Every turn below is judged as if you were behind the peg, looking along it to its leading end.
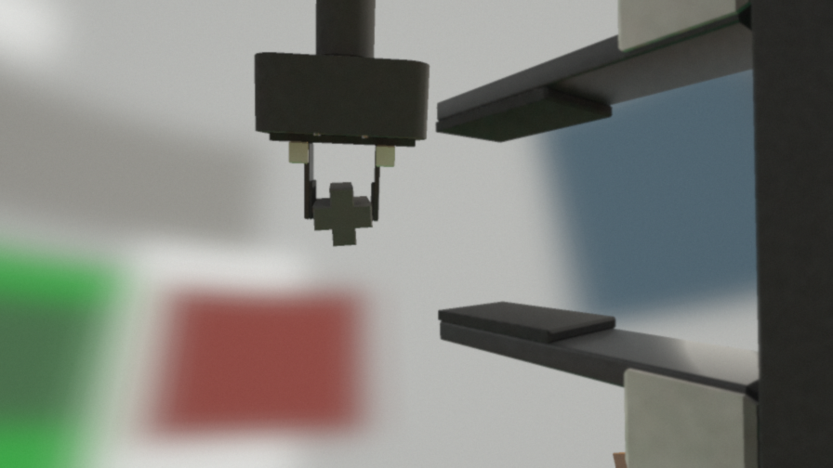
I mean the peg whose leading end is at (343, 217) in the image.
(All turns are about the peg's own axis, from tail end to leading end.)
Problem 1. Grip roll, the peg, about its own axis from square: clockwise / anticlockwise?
Clockwise
